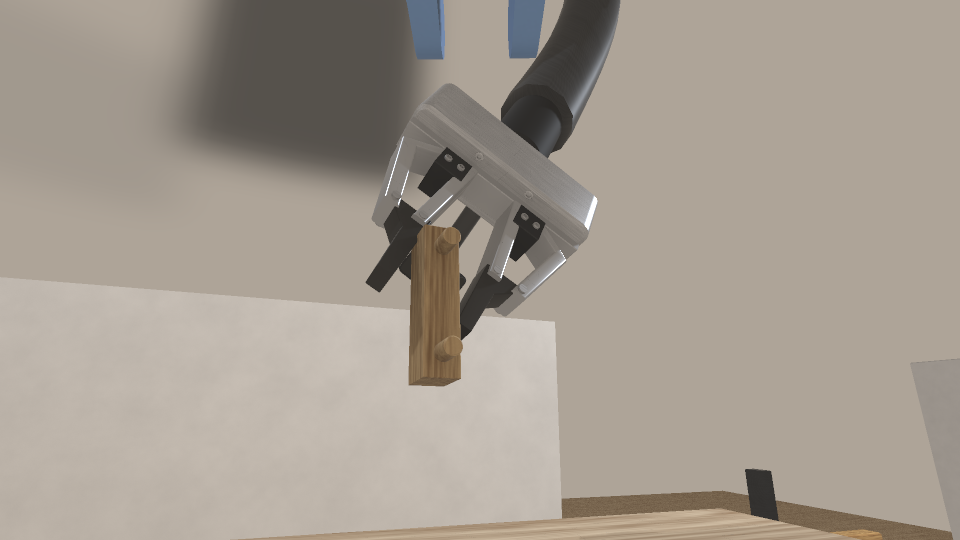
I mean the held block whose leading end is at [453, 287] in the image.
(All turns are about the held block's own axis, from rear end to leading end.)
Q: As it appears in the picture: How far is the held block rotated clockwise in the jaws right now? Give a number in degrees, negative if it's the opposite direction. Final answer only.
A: -31

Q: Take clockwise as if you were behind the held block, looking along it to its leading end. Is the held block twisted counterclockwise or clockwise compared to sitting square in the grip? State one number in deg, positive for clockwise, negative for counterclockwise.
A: 31
